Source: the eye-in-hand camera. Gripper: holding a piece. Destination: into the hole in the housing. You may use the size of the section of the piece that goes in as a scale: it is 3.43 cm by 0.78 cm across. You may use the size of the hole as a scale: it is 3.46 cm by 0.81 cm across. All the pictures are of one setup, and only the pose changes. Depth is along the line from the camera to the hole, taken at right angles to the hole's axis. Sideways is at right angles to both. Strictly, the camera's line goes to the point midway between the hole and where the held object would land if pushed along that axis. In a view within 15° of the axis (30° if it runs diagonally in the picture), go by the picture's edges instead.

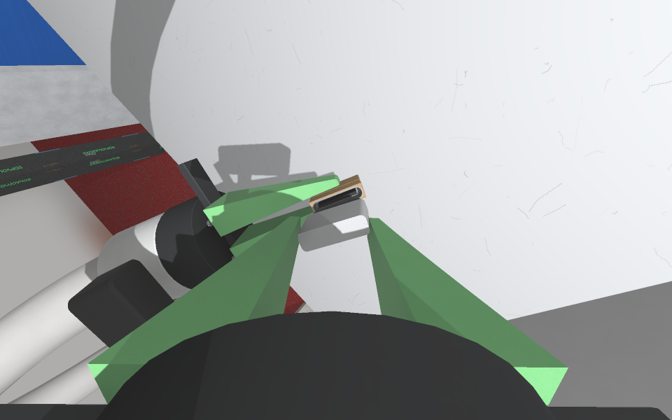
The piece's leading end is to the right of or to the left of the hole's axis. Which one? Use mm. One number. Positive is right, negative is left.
0.4
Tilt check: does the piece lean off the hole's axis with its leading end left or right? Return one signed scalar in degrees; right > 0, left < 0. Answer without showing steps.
5
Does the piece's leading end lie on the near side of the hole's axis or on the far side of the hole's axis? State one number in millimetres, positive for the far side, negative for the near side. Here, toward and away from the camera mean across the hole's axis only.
2.6
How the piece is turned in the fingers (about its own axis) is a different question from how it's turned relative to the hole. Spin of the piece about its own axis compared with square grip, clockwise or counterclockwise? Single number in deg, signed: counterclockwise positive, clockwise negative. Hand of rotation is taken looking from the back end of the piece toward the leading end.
21
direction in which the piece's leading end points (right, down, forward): [0.08, -0.36, 0.93]
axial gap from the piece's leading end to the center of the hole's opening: 11.6 mm

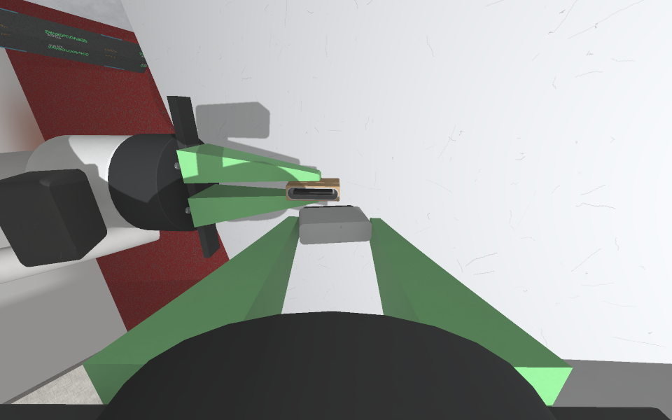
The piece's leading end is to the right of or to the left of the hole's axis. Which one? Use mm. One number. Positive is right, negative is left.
12.4
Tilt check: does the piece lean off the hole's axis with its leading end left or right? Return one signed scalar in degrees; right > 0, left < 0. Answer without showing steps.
-8
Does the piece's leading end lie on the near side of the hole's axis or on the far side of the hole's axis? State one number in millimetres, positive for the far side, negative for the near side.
3.4
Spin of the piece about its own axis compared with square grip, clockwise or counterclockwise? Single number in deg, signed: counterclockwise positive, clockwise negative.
0
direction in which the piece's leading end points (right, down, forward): [-0.15, -0.32, 0.94]
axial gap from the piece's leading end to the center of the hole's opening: 18.8 mm

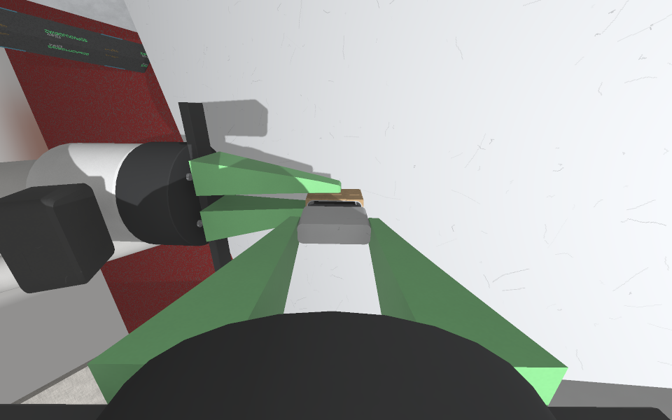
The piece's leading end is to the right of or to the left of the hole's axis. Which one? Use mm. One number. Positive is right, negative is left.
0.0
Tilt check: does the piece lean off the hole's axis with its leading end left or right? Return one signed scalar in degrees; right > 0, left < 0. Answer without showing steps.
0
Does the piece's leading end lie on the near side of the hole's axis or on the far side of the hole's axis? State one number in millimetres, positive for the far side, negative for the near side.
0.1
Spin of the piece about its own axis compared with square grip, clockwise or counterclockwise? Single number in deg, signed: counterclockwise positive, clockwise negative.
0
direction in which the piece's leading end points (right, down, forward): [-0.01, -0.37, 0.93]
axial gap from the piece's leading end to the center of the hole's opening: 4.2 mm

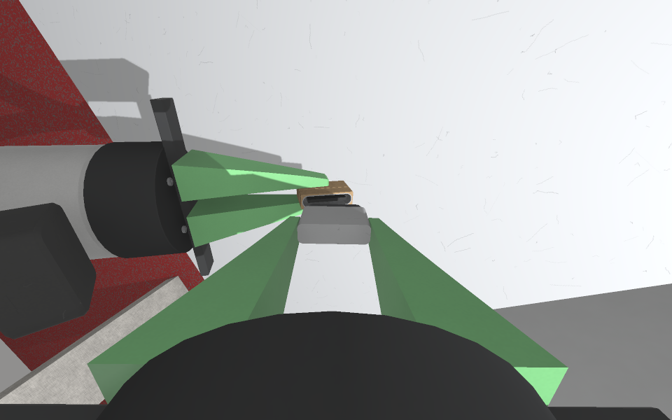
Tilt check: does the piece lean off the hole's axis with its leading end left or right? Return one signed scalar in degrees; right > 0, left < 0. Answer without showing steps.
11
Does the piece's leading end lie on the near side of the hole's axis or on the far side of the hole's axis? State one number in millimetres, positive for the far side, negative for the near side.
-2.0
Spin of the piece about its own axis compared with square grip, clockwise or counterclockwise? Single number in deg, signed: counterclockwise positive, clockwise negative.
0
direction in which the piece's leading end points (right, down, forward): [-0.01, -0.37, 0.93]
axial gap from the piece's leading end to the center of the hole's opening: 18.8 mm

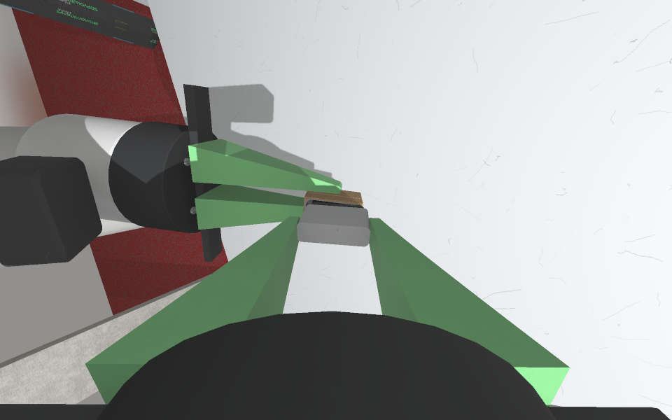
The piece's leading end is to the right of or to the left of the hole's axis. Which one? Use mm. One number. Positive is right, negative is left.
3.0
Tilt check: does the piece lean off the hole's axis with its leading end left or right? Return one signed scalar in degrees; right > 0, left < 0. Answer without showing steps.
3
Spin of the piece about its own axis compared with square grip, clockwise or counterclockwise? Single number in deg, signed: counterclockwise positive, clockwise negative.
-2
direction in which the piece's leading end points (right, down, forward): [0.07, -0.39, 0.92]
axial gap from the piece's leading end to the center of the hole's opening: 1.0 mm

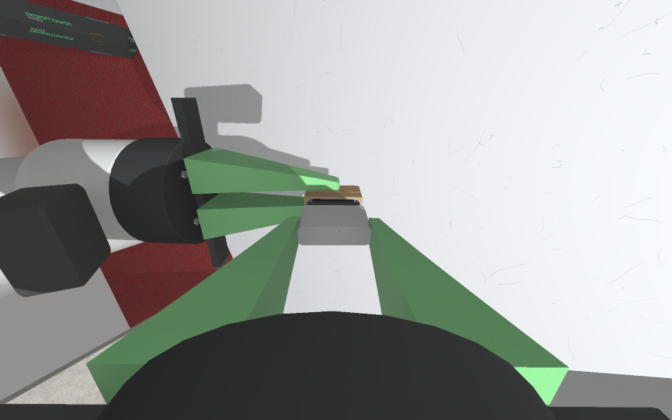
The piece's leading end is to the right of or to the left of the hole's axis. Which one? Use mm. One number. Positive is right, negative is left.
0.0
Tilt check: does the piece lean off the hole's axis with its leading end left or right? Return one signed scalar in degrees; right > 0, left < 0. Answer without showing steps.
-1
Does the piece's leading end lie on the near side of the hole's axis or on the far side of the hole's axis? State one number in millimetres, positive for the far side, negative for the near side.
-0.1
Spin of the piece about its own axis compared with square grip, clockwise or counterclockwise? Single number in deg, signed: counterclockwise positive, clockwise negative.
0
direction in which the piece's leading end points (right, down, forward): [-0.04, -0.45, 0.89]
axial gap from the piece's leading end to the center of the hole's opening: 3.8 mm

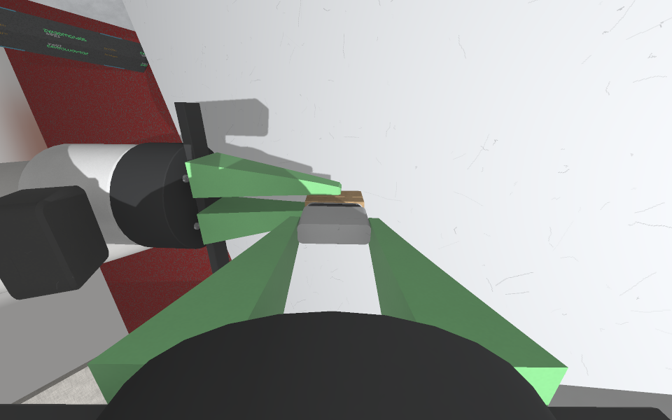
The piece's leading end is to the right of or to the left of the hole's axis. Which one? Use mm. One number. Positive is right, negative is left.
0.0
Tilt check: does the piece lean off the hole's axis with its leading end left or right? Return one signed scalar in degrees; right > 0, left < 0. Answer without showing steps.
0
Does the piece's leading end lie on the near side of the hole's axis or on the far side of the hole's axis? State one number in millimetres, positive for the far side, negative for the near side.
0.0
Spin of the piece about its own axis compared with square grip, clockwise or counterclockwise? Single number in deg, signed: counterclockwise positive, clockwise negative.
0
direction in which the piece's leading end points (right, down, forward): [-0.01, -0.37, 0.93]
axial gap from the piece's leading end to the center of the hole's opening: 0.2 mm

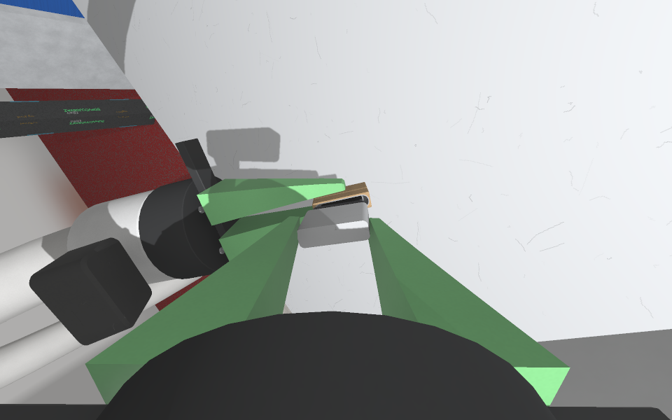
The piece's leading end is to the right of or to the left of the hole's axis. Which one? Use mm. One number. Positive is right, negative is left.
-2.2
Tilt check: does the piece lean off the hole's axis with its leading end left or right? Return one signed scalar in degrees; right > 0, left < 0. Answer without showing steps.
6
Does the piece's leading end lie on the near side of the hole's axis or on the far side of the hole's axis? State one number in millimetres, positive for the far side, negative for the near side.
0.6
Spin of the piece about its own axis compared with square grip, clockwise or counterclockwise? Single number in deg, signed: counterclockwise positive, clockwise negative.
13
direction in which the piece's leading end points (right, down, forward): [0.09, -0.39, 0.92]
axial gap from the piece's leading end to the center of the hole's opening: 4.1 mm
